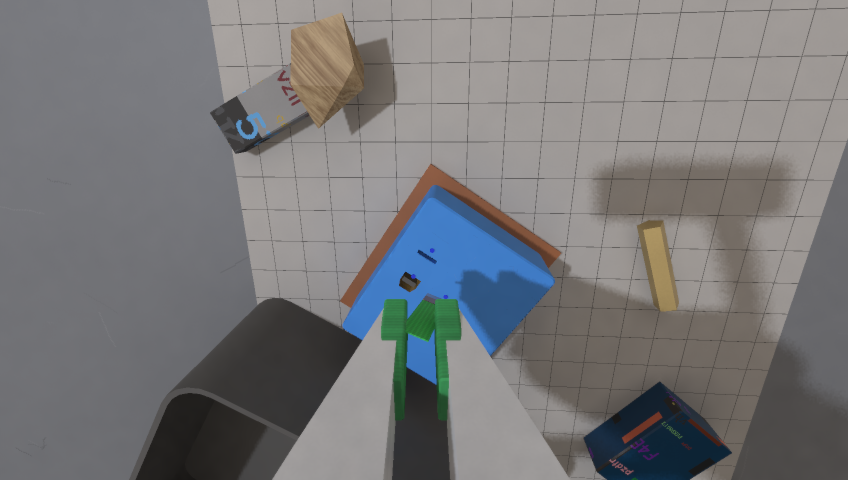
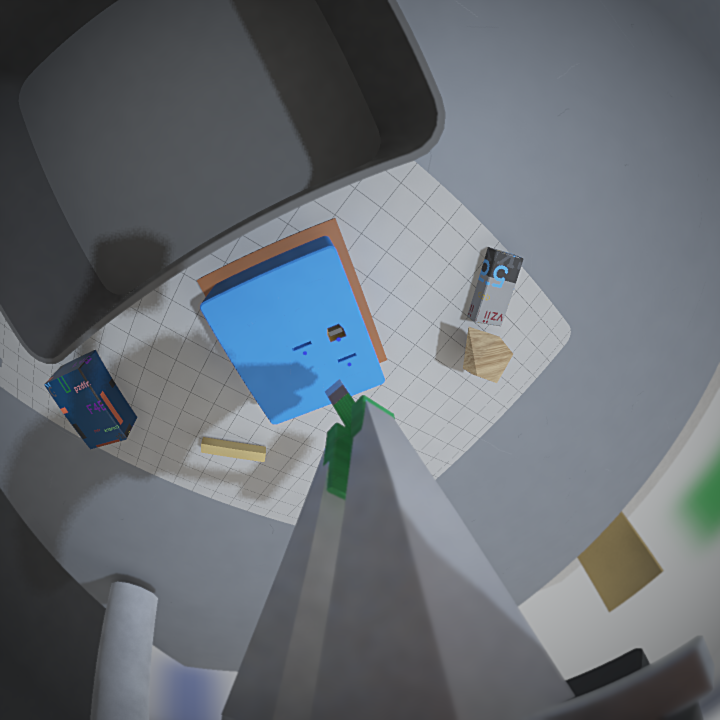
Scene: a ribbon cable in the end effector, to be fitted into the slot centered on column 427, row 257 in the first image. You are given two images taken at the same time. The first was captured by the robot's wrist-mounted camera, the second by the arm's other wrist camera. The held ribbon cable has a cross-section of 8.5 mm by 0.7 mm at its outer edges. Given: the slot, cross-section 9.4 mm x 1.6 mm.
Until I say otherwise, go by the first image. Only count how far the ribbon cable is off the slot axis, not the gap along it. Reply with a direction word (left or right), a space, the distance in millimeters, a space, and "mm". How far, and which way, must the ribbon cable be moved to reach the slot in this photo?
left 6 mm
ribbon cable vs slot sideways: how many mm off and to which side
6 mm, right
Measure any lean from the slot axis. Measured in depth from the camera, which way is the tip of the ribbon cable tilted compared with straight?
Away from the camera
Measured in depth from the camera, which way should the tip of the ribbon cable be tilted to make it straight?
Toward the camera
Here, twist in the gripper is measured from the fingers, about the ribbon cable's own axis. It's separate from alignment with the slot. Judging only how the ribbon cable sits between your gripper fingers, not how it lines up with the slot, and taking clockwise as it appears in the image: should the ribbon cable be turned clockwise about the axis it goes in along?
No
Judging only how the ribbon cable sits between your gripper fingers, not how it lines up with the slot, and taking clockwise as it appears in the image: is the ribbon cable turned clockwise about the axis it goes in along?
Yes
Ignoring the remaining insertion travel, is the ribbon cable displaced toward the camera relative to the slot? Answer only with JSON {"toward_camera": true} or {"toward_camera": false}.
{"toward_camera": false}
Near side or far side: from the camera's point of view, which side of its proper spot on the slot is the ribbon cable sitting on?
Far side
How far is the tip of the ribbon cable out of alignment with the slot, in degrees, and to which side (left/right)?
8 degrees, right
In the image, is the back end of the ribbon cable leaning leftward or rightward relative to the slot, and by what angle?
Leftward, 8°
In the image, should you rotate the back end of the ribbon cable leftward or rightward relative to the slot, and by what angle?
Rightward, 8°
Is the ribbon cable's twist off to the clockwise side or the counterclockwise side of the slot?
counterclockwise
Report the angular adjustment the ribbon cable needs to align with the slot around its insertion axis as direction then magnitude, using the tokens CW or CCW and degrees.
CW 15
